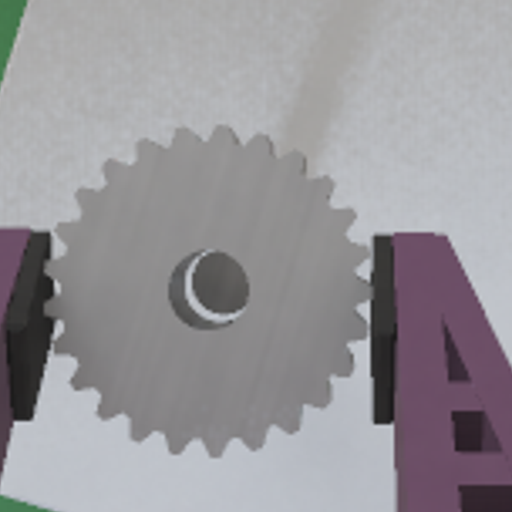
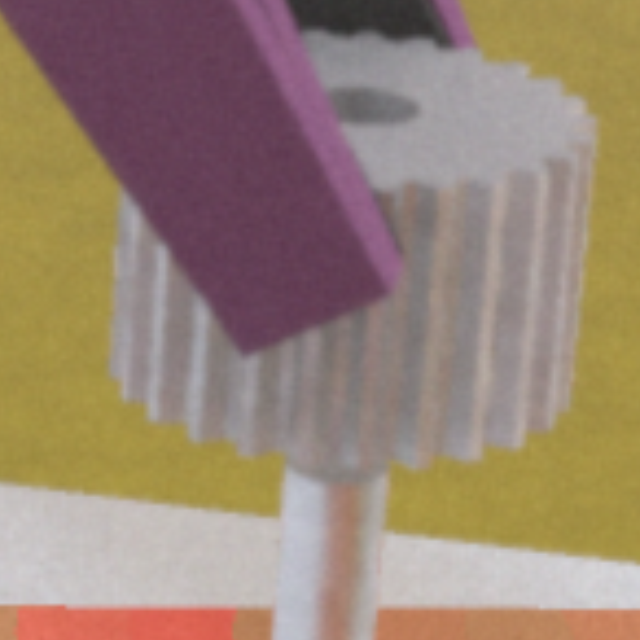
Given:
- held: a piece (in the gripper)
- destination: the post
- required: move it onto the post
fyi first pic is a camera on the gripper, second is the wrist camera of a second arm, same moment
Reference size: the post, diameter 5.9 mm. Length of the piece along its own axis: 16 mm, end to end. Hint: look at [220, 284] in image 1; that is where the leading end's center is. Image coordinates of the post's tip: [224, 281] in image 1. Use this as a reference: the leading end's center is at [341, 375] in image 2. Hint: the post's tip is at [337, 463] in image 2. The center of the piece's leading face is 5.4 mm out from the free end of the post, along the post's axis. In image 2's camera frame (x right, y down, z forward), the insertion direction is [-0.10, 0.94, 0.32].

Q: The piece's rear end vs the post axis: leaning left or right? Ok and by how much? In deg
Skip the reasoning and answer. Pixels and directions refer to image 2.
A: 0°
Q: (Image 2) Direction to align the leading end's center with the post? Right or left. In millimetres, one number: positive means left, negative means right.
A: 0
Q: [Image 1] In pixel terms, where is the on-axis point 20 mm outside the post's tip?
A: [210, 287]
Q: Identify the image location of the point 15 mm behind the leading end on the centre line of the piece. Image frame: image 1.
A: [209, 289]
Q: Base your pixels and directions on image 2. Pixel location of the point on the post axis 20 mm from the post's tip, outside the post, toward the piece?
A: [363, 133]
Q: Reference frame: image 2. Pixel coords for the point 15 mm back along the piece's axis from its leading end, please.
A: [361, 125]
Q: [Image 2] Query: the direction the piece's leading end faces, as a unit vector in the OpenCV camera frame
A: [-0.10, 0.94, 0.32]
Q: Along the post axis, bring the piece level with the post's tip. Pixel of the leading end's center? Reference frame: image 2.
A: [334, 462]
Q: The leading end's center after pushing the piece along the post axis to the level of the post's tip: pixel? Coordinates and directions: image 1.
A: [224, 283]
